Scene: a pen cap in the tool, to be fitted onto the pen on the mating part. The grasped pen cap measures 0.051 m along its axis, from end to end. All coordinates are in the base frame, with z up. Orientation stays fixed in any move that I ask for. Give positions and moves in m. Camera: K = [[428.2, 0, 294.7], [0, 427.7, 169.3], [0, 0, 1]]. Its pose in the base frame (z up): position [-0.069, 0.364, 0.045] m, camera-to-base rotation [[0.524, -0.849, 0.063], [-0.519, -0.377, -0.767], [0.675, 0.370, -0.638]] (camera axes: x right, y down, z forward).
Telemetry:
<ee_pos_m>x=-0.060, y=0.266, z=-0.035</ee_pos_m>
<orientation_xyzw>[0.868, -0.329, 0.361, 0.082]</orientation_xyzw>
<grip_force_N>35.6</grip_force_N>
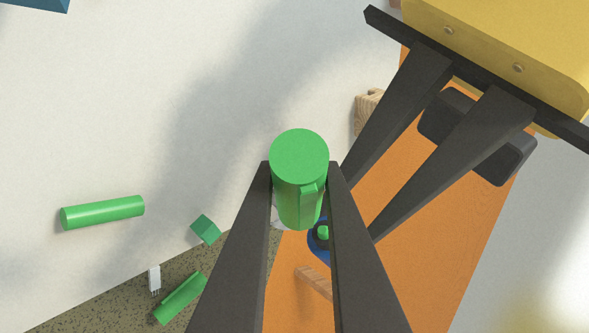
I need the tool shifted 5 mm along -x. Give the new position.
x=-0.065, y=0.266, z=-0.035
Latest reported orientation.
[0.868, -0.329, 0.361, 0.082]
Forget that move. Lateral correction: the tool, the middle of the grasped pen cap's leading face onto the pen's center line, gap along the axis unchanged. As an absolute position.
x=-0.059, y=0.265, z=-0.033
